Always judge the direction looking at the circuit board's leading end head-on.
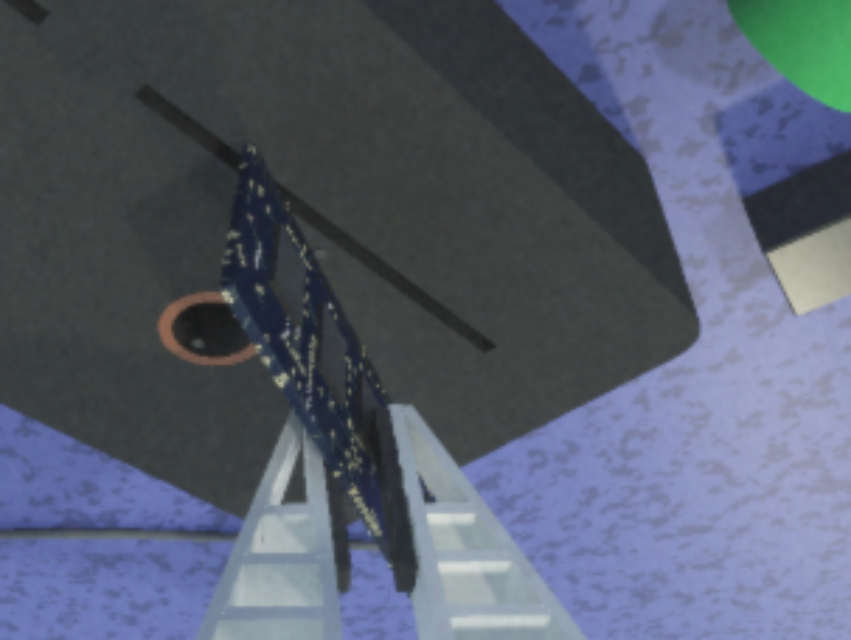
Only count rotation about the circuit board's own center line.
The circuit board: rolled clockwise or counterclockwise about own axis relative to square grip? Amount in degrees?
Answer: Clockwise, 27 degrees
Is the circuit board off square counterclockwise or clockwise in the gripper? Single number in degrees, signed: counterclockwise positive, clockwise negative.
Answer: -27
